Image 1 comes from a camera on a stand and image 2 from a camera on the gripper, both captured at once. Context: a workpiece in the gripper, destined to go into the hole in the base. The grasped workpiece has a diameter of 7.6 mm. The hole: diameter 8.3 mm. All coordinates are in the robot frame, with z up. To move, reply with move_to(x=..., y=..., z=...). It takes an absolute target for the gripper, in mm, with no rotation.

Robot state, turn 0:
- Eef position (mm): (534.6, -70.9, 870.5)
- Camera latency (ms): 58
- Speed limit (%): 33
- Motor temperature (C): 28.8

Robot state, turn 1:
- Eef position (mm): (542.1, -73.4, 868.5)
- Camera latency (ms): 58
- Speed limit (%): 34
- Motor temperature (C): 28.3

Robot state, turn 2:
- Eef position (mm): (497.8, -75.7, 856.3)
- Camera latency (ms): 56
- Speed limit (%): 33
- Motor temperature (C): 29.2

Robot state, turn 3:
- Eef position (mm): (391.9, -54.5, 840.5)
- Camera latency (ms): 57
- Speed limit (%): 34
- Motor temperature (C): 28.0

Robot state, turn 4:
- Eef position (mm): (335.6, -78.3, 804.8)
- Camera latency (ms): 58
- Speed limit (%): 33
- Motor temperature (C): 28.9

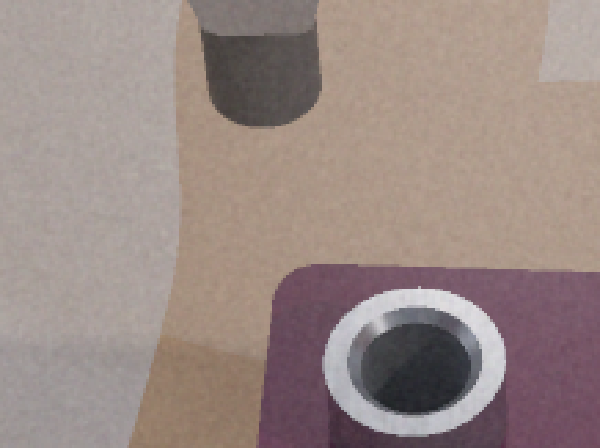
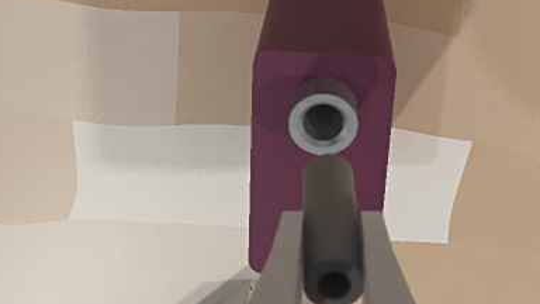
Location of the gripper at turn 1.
(542.1, -73.4, 868.5)
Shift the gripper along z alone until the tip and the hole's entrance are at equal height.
move_to(x=335.6, y=-78.3, z=774.4)
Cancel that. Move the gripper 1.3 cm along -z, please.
move_to(x=335.6, y=-78.3, z=791.8)
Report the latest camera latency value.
58 ms
